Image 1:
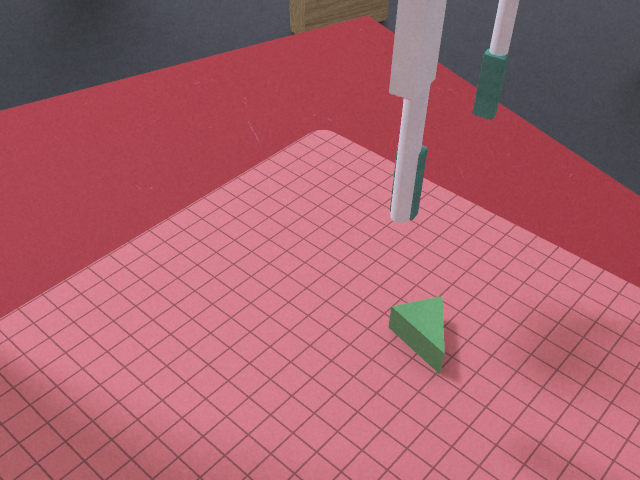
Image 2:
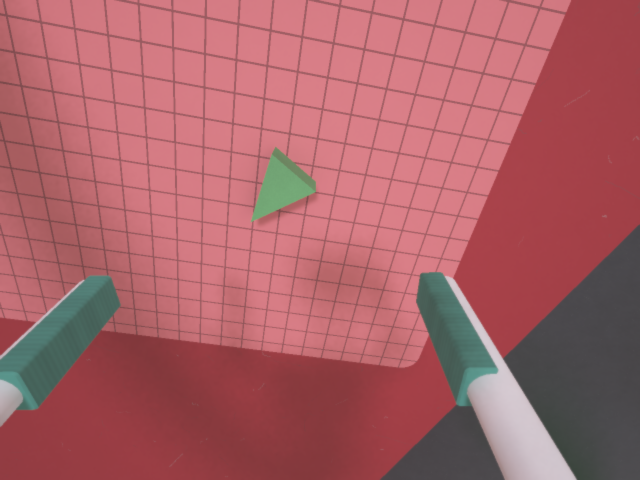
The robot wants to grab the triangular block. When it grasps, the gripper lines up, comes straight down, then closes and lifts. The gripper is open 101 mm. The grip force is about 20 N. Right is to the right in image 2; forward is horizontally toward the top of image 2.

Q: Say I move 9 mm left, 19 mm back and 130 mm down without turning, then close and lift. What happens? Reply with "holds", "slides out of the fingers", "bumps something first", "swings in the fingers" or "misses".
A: holds

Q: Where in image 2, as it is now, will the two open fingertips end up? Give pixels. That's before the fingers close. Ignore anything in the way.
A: [208, 202] and [353, 200]

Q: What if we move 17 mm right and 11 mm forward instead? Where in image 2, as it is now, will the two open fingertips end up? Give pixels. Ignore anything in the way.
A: [159, 263] and [473, 260]

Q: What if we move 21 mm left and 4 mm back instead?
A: [57, 300] and [352, 297]

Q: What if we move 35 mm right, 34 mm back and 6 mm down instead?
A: [237, 350] and [490, 348]

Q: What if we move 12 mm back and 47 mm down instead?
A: [176, 252] and [388, 250]

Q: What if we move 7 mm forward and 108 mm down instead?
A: [206, 174] and [373, 172]

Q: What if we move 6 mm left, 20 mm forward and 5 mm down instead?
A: [90, 231] and [404, 228]

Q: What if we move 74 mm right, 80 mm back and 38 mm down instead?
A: [329, 369] and [515, 367]
